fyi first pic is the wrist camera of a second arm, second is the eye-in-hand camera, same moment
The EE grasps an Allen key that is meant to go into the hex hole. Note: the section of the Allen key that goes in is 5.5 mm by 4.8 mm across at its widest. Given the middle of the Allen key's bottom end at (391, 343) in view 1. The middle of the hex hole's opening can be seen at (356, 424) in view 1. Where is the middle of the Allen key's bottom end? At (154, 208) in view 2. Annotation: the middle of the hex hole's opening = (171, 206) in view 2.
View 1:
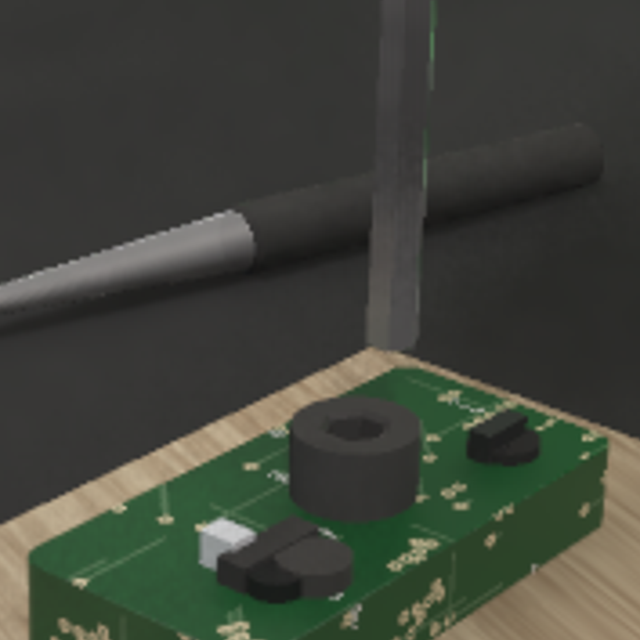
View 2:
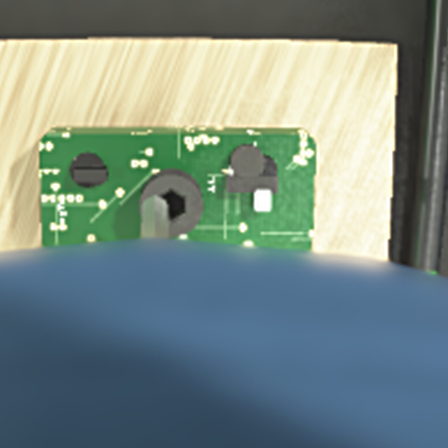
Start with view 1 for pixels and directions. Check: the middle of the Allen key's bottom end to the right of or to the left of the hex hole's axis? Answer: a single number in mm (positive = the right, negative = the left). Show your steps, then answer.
Leading end at (391, 343), hex hole at (356, 424)
Gap along the axis ≈ 8.5 mm
Pushed straight in, it lands at (388, 418)
Its miss has a component of 31.5 px to the right
Scale that way ≈ 9.86 px/mm
Offset = 31.5 / 9.86 = 3.2 mm
=> 3.2

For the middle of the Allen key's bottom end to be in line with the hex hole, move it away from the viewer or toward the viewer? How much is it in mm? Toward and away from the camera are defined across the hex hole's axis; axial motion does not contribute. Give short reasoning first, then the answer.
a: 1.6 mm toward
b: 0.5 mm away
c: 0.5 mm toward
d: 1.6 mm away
View 1: leading end at (391, 343), hex hole at (356, 424)
View 2: leading end at (154, 208), hex hole at (171, 206)
Let g be the gap along the axis, d the offset away from view 1's camera, and s the offset to the right in view 1
s ≈ 3.2 mm
In view 1 it looks 8.3 mm out along the axis: 0.89 g + 0.45 d = 8.3
In view 2 it looks -3.3 mm across the axis (right is positive): -0.78 d - 0.63 s = -3.3
Solving: g = 8.5 mm, d = 1.6 mm
=> a

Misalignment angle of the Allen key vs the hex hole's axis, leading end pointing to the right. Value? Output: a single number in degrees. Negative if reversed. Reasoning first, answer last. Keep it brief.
Leading end at (391, 343)
30 mm back along its center line: (406, 63)
If it were straight, that would be at (404, 60)
The difference has a component of 1.6 px to the right
At about 10.46 px/mm, that's 1.6 / 10.46 = 0.2 mm
Its tail end leans asin(0.2 / 30) = 0° that way
=> 0

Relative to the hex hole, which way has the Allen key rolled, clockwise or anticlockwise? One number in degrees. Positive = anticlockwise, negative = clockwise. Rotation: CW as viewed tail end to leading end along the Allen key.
0
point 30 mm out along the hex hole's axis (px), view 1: (367, 147)
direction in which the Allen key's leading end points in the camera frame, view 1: [-0.10, 0.91, 0.39]
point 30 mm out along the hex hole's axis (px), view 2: (170, 242)
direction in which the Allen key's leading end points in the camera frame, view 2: [0.00, -0.25, 0.97]
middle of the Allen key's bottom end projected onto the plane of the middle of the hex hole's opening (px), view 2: (155, 199)

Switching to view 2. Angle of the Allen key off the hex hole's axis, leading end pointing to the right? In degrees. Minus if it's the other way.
-1

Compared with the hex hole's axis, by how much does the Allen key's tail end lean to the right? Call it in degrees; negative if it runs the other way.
1
